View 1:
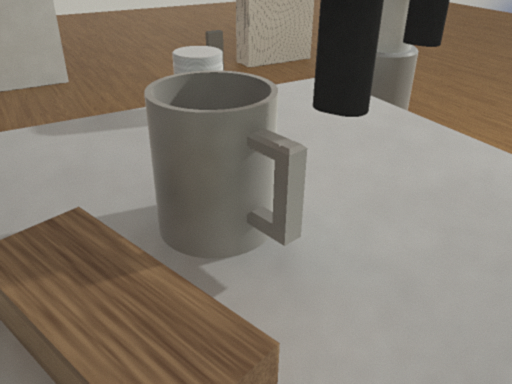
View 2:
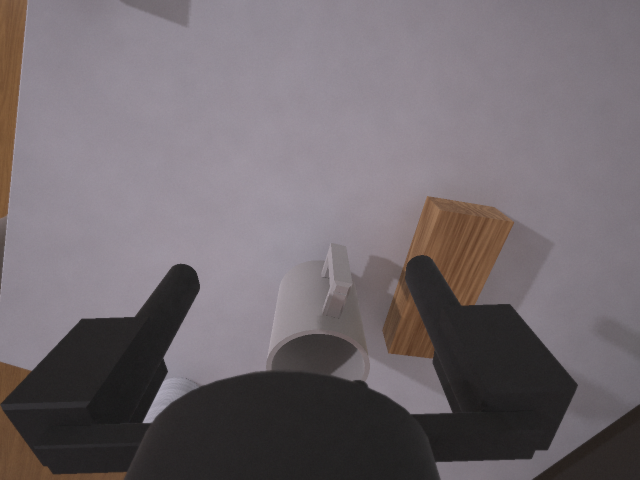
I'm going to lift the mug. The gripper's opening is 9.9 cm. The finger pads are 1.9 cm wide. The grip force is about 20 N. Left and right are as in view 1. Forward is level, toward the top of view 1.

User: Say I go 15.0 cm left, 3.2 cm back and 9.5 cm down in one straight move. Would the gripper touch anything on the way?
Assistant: Yes
